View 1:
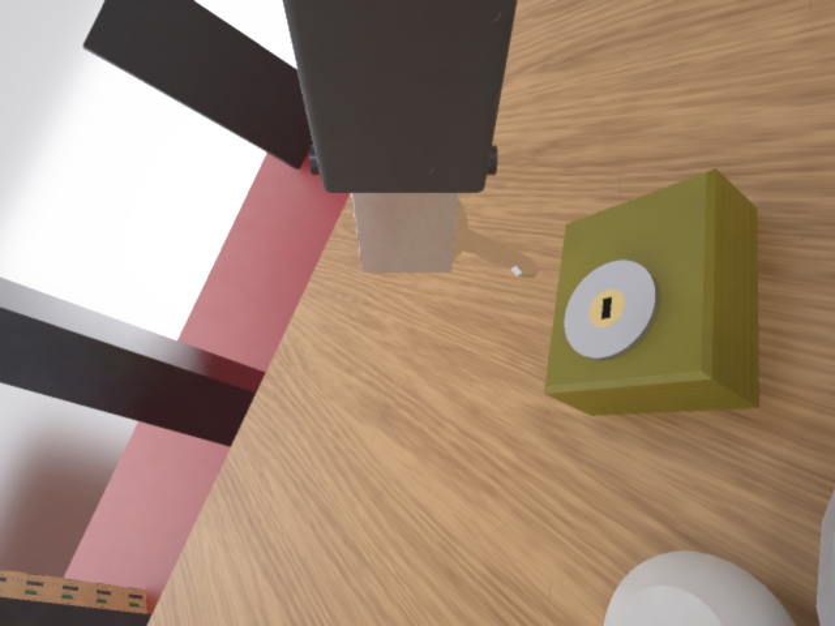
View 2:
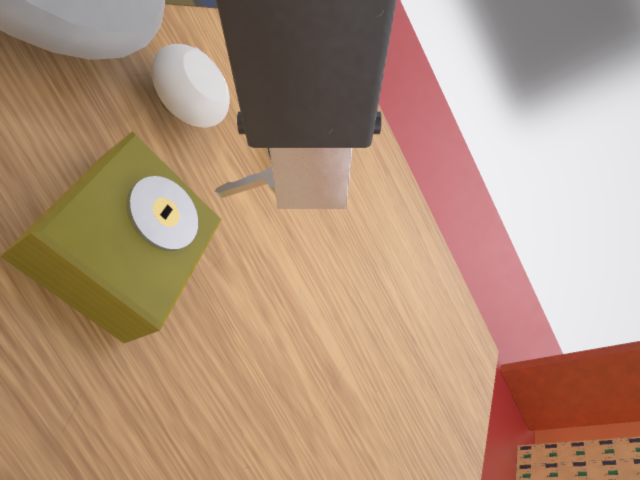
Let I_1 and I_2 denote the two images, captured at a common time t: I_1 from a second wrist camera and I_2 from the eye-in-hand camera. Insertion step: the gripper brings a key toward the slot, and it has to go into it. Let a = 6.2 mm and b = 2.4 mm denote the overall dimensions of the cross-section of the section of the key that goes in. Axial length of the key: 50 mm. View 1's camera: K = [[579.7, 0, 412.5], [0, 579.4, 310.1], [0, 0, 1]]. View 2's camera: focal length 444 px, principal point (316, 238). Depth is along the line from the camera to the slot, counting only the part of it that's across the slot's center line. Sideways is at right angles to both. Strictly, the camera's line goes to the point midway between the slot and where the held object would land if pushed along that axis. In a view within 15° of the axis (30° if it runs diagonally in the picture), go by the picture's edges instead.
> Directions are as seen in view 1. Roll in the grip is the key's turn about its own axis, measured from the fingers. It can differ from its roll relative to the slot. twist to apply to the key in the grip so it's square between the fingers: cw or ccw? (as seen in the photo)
ccw
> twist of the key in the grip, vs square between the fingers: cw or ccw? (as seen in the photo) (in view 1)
cw
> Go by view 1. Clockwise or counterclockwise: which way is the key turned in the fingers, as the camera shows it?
clockwise
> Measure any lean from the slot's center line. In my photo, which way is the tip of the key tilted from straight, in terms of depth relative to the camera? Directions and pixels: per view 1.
Toward the camera
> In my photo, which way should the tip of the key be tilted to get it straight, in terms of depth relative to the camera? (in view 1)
Away from the camera
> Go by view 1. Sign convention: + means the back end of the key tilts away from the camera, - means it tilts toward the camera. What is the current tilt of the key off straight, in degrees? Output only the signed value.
+8
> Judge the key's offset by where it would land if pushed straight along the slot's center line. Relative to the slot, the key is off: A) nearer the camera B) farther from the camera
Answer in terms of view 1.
B
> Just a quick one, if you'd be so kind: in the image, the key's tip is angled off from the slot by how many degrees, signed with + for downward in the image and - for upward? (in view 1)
-6°
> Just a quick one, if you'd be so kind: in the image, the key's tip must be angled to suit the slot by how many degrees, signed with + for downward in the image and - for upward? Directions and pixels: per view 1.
+6°
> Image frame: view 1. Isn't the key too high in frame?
No
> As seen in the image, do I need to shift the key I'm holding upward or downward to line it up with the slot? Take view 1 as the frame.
upward
